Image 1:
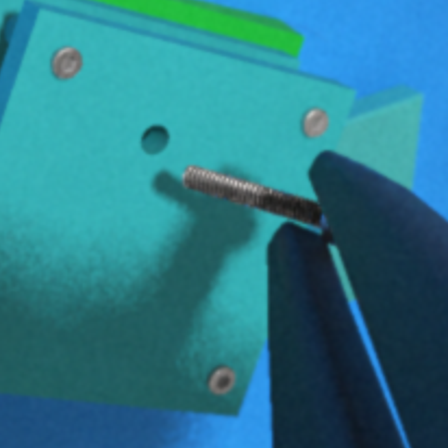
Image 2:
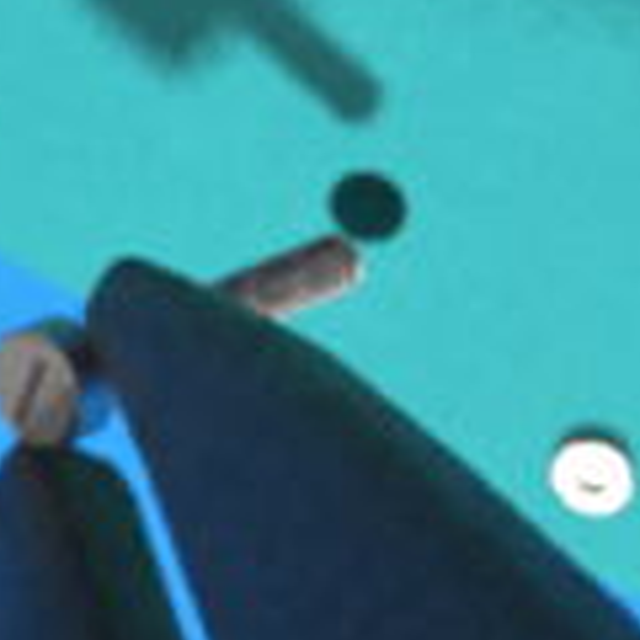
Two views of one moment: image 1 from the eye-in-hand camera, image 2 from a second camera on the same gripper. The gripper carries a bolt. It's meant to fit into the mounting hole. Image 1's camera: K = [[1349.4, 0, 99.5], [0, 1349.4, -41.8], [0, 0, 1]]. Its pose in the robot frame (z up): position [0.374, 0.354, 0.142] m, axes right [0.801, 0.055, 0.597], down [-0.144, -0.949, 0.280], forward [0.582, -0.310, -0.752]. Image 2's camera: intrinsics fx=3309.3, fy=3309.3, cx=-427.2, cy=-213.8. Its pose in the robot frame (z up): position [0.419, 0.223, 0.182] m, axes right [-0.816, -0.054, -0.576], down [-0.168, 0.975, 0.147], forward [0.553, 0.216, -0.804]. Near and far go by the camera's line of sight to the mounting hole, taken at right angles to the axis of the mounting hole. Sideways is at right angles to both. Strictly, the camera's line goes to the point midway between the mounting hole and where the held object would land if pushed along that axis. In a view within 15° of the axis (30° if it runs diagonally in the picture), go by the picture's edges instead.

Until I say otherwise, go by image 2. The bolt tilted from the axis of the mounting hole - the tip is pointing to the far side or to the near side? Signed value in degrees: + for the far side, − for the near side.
-11

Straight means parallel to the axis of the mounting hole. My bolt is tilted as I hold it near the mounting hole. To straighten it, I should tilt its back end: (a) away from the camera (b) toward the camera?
b

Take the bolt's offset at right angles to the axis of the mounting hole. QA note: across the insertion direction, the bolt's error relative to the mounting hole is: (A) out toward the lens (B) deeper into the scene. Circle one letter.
A

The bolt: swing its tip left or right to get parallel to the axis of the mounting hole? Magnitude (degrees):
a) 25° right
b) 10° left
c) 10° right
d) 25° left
d

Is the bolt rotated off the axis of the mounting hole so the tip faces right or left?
Right
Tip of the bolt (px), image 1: (188, 176)
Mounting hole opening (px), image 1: (155, 139)
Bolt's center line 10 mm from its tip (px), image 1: (259, 197)
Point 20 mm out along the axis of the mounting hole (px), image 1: (235, 201)
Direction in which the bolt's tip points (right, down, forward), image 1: [-0.79, -0.15, 0.59]
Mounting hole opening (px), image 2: (367, 207)
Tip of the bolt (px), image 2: (340, 260)
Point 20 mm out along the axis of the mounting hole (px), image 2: (286, 361)
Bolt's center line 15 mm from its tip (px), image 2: (136, 346)
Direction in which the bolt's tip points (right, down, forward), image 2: [0.77, -0.18, 0.61]
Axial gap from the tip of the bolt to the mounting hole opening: 10 mm
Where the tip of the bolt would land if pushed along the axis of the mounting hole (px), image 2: (377, 190)
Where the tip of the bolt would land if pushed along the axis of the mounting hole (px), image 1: (151, 147)

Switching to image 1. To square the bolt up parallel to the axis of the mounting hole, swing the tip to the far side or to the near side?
Far side

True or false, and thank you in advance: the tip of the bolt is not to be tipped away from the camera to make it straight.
False
